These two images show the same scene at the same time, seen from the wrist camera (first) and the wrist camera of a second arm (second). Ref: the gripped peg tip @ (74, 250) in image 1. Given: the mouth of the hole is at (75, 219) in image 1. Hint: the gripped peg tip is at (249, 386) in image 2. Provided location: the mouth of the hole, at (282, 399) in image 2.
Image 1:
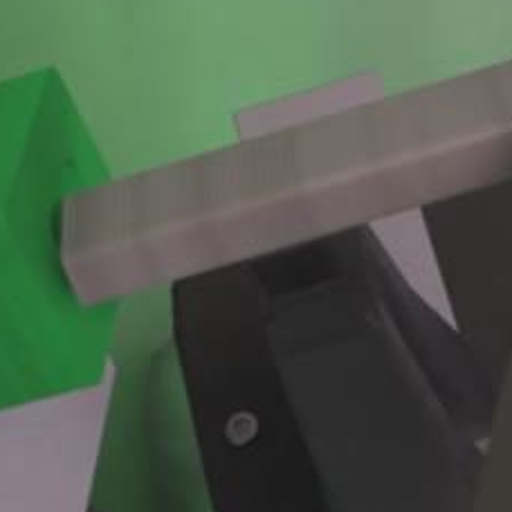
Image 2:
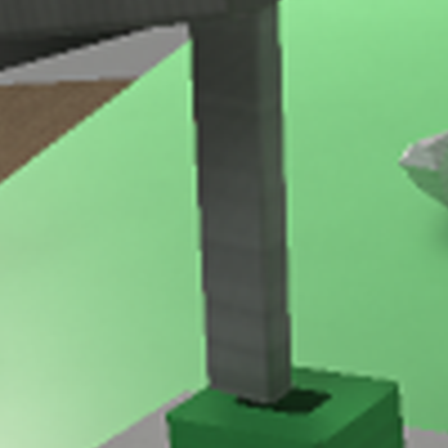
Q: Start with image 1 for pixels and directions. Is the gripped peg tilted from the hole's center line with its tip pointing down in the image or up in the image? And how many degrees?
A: down, 1°

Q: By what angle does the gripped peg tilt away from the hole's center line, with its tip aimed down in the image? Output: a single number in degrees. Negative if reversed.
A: 1

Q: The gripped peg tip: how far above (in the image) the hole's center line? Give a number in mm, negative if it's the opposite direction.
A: -2.0

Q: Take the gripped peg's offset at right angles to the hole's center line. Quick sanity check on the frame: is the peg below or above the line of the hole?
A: Below

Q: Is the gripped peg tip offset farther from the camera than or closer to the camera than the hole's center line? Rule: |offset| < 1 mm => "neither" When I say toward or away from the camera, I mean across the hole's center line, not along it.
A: closer

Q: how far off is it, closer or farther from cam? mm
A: closer, 3.6 mm

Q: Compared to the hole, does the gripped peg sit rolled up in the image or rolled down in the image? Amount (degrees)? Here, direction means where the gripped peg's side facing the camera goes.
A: down, 2°

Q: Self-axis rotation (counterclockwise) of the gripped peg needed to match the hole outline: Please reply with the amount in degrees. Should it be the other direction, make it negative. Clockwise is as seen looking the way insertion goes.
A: -2

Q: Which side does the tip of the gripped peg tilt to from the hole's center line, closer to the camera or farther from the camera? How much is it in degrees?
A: closer, 8°

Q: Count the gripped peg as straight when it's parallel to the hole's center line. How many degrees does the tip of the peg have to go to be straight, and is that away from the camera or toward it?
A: 8°, away from the camera

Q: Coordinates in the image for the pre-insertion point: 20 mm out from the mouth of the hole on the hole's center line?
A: (342, 144)

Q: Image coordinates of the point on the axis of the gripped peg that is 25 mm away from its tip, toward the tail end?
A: (424, 144)

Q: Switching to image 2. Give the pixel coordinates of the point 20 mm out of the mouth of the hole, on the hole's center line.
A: (261, 209)

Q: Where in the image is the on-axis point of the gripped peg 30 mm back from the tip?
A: (238, 110)

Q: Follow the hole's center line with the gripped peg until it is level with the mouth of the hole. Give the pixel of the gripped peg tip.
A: (250, 392)

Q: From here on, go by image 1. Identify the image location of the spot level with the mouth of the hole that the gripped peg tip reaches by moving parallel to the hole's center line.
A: (64, 253)
